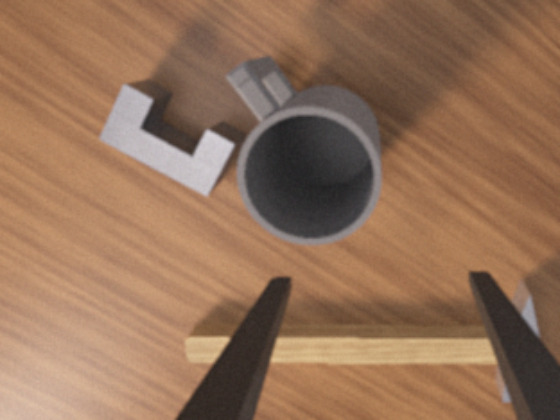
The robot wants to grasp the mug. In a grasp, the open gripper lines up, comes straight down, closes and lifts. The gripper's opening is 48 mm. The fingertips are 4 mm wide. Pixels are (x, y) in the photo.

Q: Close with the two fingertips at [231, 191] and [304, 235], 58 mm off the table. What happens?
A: The fingers miss it, and close on air.
